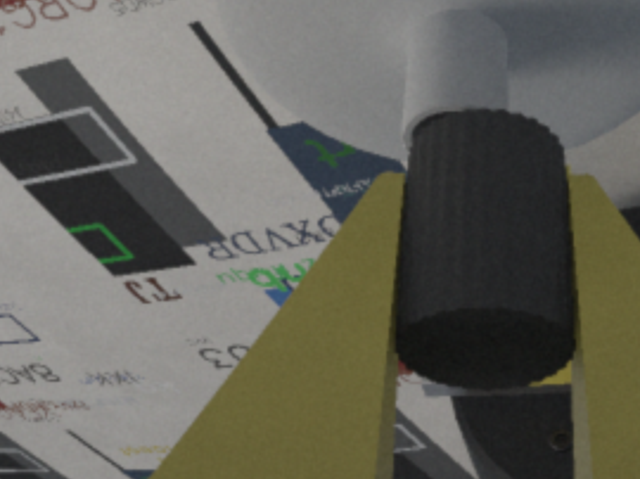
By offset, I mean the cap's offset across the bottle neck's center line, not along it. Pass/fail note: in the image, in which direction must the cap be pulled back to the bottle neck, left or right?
Left
